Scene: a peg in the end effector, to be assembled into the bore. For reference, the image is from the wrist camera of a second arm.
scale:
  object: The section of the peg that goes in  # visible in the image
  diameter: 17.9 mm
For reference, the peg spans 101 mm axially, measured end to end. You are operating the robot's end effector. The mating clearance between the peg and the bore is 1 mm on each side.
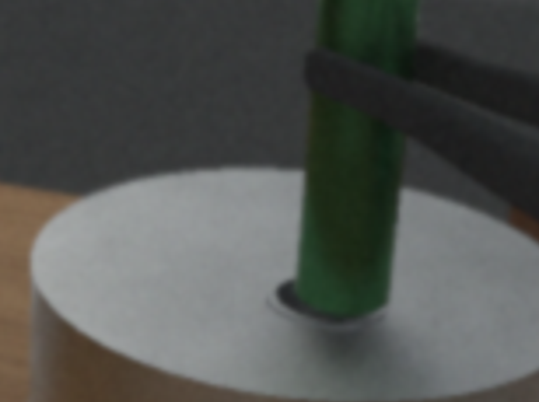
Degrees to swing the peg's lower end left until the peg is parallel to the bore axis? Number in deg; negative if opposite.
0.0
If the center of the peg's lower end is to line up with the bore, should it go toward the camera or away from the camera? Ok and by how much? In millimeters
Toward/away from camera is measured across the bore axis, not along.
Away, 6 mm
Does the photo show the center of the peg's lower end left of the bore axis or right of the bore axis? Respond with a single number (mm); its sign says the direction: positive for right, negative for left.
3
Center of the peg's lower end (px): (341, 302)
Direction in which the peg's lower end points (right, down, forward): [-0.03, 0.96, 0.29]
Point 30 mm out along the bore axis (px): (339, 152)
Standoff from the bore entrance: 2 mm
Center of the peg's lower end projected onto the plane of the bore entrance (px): (340, 312)
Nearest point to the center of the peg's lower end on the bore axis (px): (327, 287)
